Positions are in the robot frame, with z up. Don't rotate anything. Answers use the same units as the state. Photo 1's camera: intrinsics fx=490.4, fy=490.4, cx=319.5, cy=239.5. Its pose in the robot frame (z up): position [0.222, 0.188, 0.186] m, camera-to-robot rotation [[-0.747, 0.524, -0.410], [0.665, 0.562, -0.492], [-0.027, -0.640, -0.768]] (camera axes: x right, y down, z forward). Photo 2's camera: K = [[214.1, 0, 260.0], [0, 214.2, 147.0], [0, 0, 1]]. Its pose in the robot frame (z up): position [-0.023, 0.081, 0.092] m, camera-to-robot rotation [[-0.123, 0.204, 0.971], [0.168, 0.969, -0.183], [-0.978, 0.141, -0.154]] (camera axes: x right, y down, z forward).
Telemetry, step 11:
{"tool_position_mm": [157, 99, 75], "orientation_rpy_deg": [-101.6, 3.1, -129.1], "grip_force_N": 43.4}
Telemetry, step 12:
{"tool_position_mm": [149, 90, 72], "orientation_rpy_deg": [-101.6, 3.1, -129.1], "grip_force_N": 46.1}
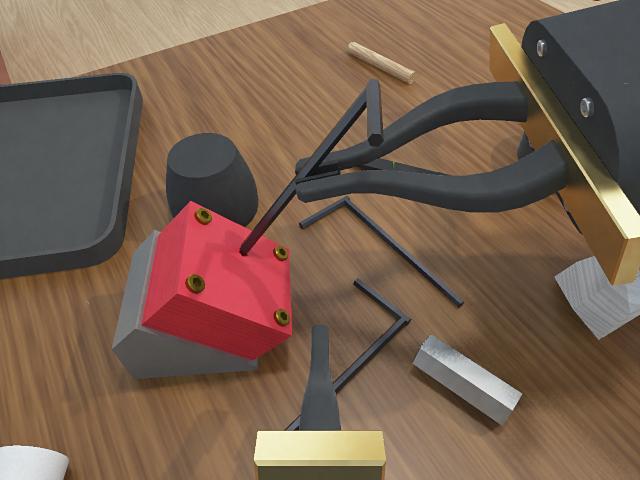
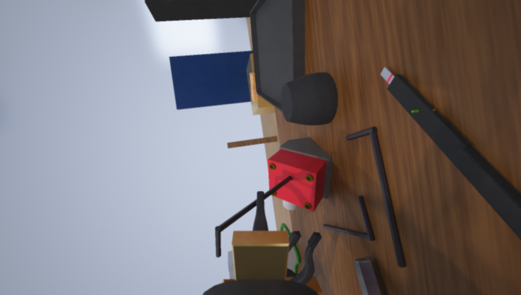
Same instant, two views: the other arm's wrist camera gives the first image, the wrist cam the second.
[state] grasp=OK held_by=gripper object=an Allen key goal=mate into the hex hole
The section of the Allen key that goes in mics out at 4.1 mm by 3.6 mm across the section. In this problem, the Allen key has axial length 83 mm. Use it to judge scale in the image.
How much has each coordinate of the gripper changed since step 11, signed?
[-8, -9, -3]
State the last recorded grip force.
46.1 N
